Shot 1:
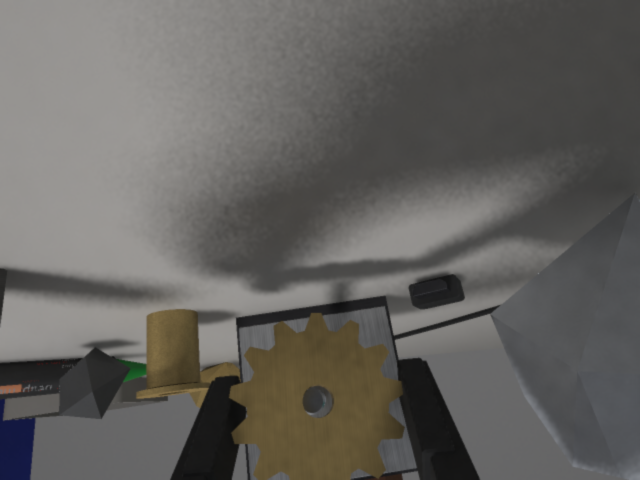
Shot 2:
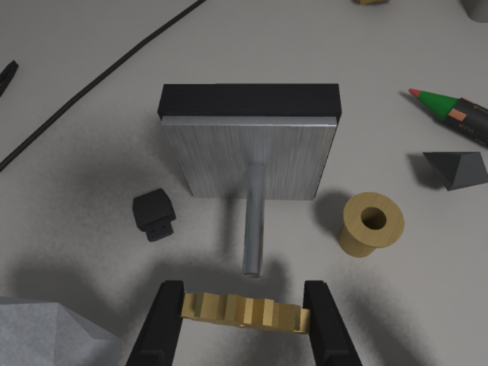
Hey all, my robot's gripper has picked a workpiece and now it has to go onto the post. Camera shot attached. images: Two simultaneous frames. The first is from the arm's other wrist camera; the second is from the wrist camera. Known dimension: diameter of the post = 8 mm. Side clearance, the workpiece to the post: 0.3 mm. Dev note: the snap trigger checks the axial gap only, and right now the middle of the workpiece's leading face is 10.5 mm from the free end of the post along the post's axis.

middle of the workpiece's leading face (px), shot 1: [317, 401]
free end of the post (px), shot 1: [312, 401]
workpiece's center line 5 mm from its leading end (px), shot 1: [317, 401]
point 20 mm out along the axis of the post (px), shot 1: [309, 402]
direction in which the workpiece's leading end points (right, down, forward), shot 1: [-0.04, 0.38, 0.92]
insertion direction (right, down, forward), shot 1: [0.02, 0.35, 0.94]
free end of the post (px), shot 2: [252, 276]
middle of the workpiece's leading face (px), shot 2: [246, 304]
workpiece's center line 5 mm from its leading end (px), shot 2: [244, 318]
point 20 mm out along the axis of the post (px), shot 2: [249, 332]
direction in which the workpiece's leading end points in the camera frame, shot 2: [0.12, -0.89, 0.44]
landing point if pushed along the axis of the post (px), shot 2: [247, 276]
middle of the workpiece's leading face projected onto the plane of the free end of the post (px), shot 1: [318, 401]

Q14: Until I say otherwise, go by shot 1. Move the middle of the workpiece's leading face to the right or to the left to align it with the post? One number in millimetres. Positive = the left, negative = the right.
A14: 1.9

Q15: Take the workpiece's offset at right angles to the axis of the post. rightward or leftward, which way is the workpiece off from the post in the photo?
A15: rightward

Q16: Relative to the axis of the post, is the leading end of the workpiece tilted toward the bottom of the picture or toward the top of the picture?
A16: down

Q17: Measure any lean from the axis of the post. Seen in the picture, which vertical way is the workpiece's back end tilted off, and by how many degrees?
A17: Up, 2°

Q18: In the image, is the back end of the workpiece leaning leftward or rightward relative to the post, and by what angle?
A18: Rightward, 3°

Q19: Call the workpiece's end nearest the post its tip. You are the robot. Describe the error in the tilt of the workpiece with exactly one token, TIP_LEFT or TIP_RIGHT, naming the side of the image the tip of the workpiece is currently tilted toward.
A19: TIP_LEFT

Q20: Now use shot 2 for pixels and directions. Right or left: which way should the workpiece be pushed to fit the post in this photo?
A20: It should be pushed to the right.

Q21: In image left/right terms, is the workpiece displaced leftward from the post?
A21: Yes
